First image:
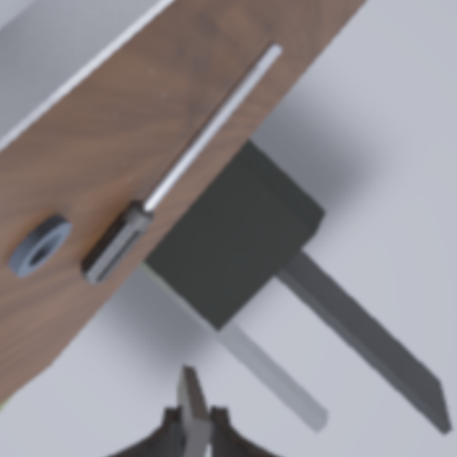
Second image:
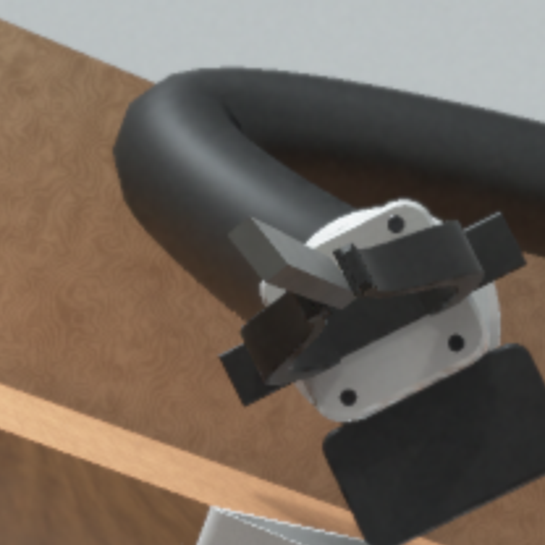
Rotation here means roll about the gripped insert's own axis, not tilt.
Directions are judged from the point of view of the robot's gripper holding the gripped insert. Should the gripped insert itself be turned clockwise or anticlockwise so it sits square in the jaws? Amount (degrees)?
12° anticlockwise
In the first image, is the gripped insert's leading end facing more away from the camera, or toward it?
away
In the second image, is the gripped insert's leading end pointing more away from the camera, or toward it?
toward
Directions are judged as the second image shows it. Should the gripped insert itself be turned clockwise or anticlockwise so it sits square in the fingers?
clockwise
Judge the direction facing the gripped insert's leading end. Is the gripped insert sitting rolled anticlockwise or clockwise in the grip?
anticlockwise
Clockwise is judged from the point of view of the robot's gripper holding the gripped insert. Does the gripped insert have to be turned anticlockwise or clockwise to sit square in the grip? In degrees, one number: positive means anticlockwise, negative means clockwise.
+12
